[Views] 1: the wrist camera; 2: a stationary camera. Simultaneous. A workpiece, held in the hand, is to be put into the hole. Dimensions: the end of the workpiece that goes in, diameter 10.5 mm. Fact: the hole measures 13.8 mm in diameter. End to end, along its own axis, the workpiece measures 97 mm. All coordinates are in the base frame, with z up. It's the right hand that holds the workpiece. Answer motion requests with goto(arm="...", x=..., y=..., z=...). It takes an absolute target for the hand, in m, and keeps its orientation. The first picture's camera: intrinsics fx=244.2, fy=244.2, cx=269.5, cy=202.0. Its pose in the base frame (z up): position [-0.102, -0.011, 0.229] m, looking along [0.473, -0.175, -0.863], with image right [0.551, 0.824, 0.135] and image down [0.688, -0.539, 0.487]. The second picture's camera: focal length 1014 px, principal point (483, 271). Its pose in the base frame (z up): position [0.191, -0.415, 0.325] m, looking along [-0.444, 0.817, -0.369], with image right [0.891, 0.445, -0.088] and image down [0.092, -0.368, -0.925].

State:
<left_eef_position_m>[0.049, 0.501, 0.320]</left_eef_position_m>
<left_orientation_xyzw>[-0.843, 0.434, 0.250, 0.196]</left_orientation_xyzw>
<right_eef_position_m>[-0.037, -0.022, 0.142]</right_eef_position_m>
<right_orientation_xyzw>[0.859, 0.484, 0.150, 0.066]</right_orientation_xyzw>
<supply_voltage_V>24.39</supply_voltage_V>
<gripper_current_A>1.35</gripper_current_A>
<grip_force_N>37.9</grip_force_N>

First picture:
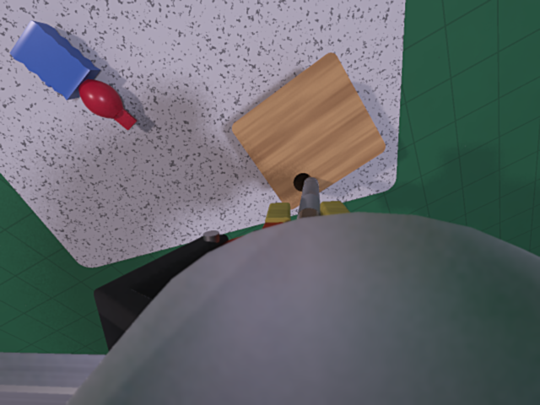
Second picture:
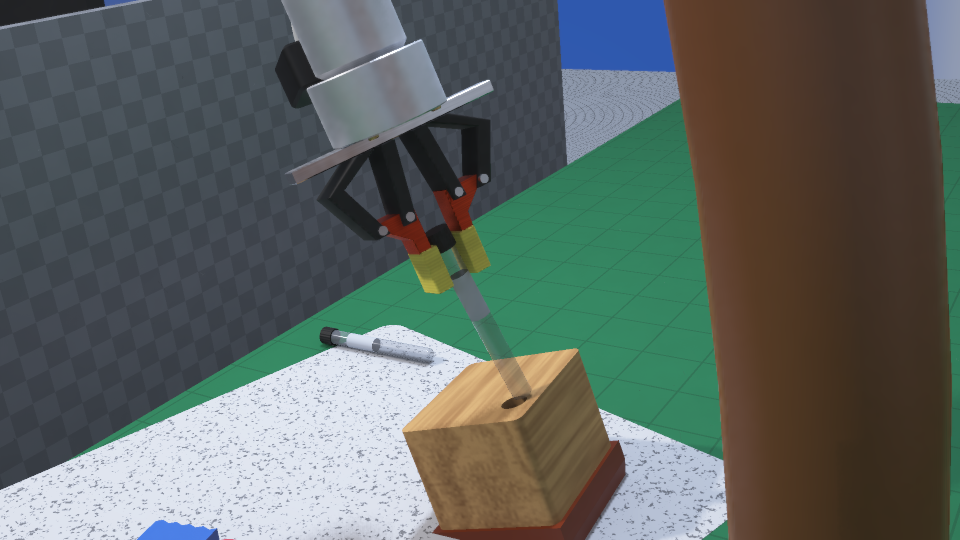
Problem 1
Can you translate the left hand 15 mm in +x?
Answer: goto(arm="left", x=0.064, y=0.501, z=0.320)
